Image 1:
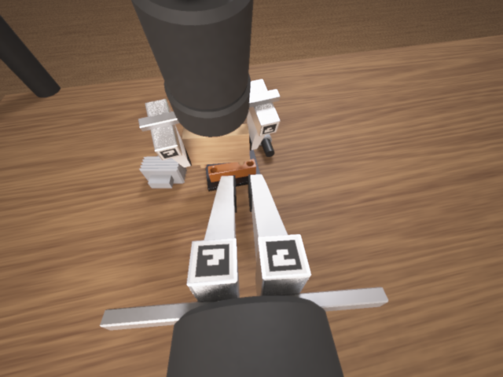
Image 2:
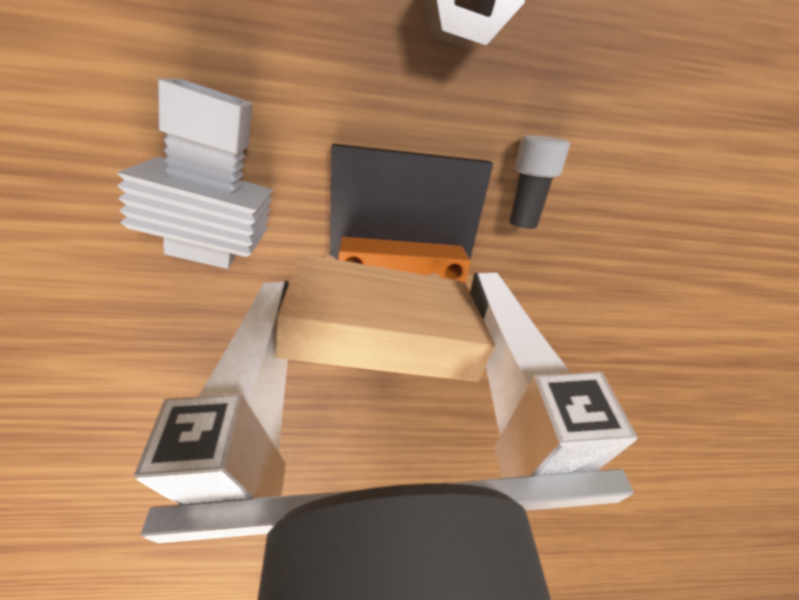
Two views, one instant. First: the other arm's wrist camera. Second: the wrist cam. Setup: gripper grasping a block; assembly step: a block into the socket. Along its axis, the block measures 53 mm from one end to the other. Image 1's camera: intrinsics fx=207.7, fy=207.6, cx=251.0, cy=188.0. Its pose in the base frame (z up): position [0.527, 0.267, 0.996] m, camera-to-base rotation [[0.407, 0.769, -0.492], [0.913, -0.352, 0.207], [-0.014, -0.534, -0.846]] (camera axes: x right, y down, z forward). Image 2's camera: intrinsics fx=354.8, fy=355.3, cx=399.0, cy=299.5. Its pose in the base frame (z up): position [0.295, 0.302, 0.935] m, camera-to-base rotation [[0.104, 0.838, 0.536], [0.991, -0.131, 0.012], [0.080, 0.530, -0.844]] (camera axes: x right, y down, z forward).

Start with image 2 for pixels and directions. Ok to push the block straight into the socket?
Not yet. Roll the block 7° counterclockwise, as seen from its rear end. Shift the block 10.4 mm right and 3.3 mm to the far side. Then slide it straight in.

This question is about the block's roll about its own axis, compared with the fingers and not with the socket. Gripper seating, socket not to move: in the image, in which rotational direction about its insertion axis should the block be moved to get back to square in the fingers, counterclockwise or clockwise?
Counterclockwise
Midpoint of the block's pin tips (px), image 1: [222, 164]
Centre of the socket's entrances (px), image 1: [231, 166]
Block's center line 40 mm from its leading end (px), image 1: [217, 140]
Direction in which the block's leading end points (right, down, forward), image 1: [0.01, 0.53, 0.85]
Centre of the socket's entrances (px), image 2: [404, 269]
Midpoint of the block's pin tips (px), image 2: [381, 271]
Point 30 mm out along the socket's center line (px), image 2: [412, 305]
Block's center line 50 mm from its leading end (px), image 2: [387, 345]
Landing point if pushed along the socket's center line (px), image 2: [380, 266]
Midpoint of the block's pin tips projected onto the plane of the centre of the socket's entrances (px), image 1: [223, 167]
